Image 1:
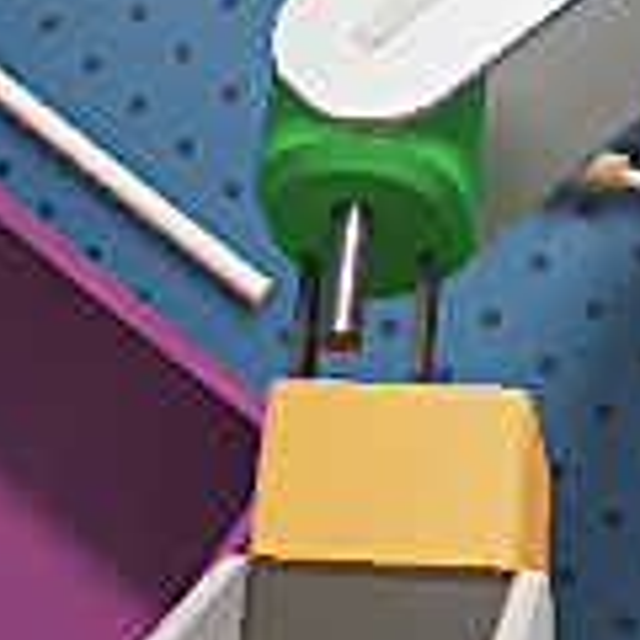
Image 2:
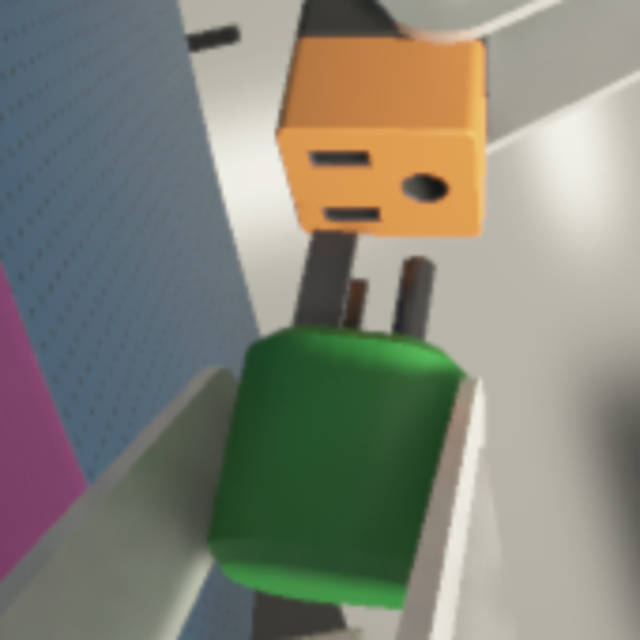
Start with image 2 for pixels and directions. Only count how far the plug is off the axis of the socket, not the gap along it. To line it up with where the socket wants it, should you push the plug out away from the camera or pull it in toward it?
Pull in
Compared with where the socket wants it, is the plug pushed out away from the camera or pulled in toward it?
Pushed out
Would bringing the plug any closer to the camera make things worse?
No
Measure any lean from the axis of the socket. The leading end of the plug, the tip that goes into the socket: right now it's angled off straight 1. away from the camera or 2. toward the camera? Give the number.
2
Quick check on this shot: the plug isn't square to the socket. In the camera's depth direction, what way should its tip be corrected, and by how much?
Away from the camera, 3°
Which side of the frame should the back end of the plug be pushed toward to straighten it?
Right
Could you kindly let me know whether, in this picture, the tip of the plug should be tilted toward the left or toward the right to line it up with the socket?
The tip should be tilted toward the left.
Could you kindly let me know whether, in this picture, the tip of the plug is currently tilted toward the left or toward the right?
The tip is tilted toward the right.
